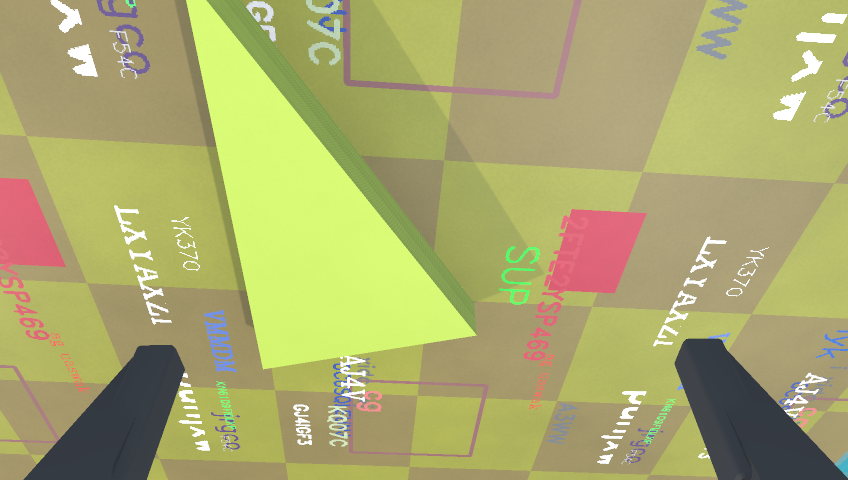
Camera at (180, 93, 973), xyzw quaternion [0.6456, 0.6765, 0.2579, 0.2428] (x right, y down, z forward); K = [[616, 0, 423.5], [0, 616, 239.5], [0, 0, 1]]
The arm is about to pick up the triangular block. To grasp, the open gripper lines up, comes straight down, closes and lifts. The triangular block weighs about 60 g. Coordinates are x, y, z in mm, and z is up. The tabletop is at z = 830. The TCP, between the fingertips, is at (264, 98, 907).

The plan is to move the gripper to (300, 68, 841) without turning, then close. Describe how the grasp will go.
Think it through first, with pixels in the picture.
Open fingertips: (168, 247) and (463, 243)
Their height above the table: 11 mm
Way in: clear.
The fingers overlap it by 3 mm from their tips.
Width at the pads: 49 mm
Once gripped, the pads press on it about 15° from head-on.
Weight: about 60 g
Center of mass: (326, 247), 4 mm horizontally from the middle of where it's gripped
The pads can hold that.
Answer: It's held firmly, and lifts cleanly.
